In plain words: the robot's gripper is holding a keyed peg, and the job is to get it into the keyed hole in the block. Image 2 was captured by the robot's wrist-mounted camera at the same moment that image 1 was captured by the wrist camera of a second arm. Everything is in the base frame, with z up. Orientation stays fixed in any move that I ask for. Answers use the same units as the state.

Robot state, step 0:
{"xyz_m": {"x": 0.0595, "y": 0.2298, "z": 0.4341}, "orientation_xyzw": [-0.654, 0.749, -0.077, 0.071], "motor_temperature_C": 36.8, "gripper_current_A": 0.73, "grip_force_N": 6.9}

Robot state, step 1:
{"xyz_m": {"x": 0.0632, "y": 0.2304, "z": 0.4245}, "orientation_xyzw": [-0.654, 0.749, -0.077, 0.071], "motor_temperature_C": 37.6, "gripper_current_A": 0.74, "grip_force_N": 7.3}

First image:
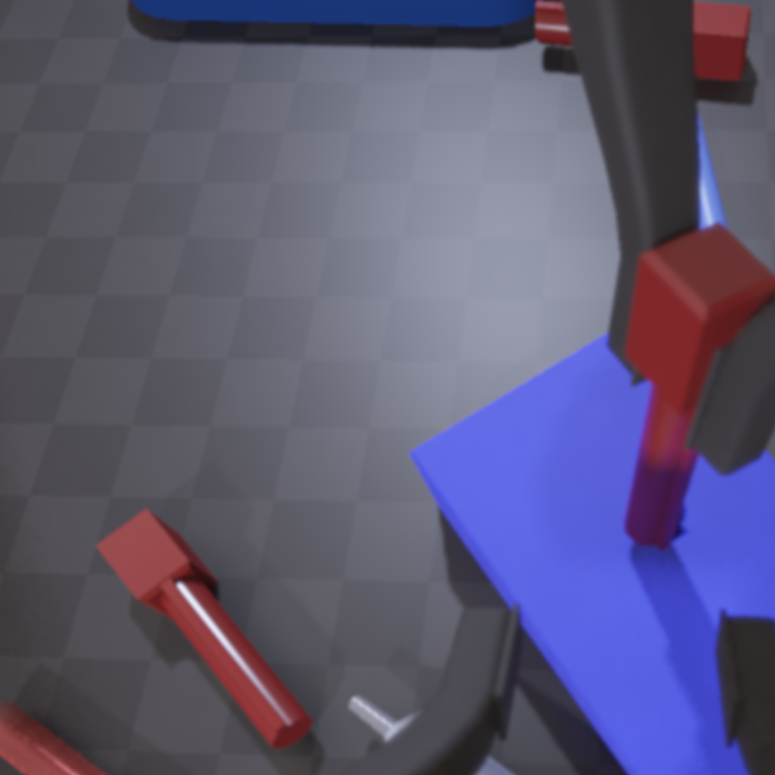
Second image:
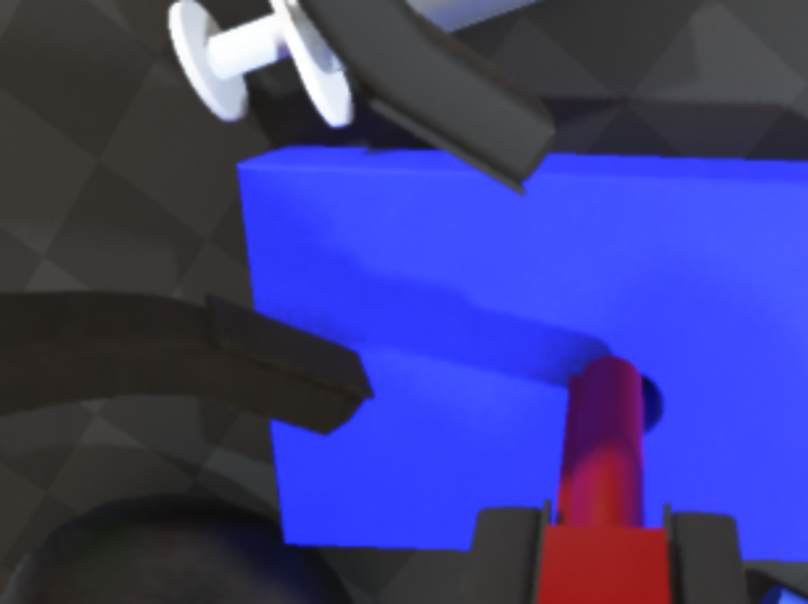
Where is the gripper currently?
{"x": 0.0632, "y": 0.2304, "z": 0.4245}

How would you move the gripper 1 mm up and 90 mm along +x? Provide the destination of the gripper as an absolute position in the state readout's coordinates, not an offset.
{"x": 0.1532, "y": 0.2304, "z": 0.4255}

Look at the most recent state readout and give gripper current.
0.74 A
